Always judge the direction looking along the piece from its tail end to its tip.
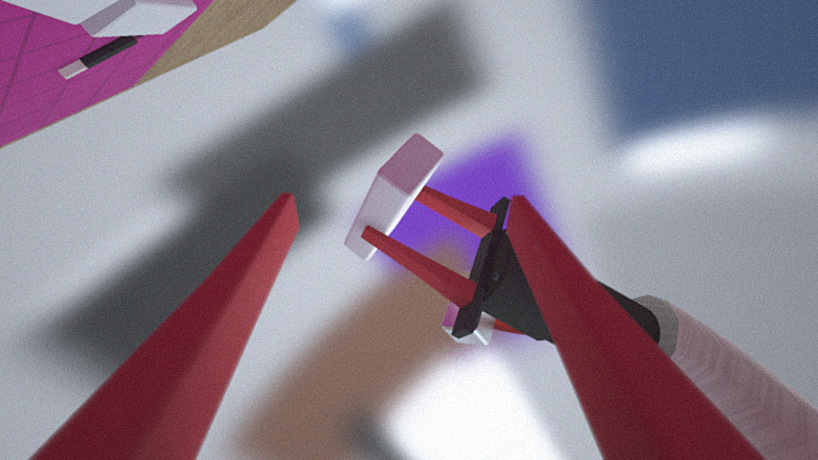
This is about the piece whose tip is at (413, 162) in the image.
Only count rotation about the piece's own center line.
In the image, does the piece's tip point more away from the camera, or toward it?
Toward
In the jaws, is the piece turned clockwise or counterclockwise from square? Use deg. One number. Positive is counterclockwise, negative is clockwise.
11
